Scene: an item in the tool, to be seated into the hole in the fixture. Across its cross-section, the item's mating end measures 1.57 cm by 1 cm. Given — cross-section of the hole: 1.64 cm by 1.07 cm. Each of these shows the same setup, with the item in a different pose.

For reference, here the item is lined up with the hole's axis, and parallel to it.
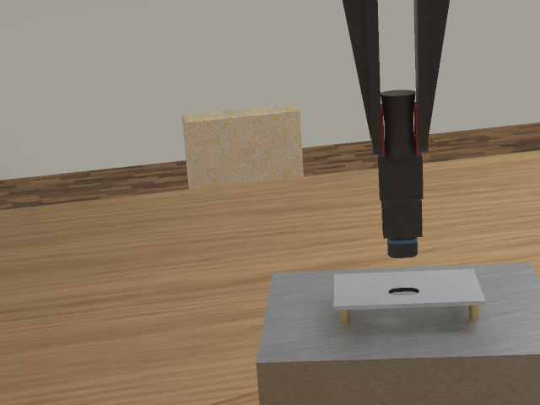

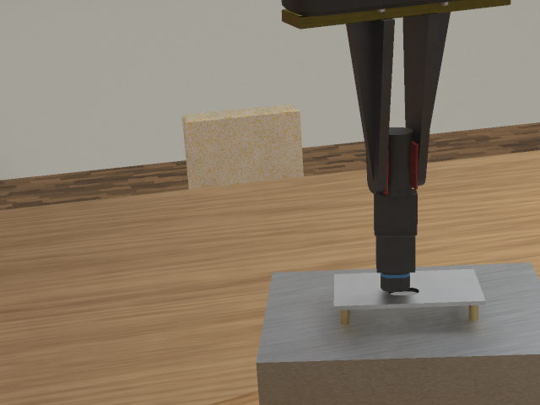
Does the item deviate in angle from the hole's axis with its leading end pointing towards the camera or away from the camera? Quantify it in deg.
Away, 1°
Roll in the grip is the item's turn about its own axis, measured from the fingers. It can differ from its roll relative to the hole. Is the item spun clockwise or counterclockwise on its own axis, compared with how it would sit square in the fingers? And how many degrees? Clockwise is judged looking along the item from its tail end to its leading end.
Clockwise, 25°
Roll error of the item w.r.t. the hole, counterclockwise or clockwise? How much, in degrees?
0°
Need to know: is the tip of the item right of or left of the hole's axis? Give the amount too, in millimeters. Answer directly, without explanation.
Left, 4.5 mm
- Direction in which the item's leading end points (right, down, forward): [0.04, 0.95, 0.31]

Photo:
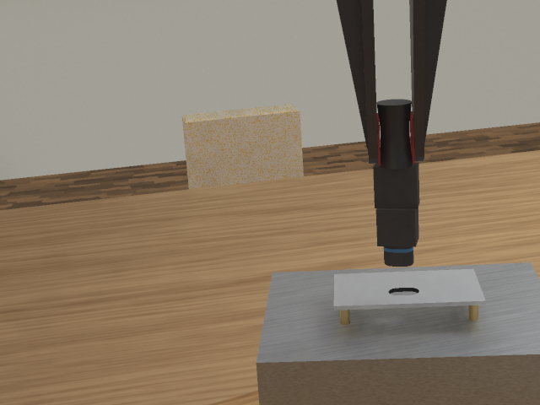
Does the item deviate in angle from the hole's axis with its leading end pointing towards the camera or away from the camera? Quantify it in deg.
0°
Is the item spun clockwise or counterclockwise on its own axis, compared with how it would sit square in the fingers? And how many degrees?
Clockwise, 11°
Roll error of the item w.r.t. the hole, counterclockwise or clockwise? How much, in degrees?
Clockwise, 11°
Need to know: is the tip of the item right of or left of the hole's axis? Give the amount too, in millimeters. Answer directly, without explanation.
Left, 2.1 mm
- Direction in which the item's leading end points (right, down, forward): [0.07, 0.96, 0.29]
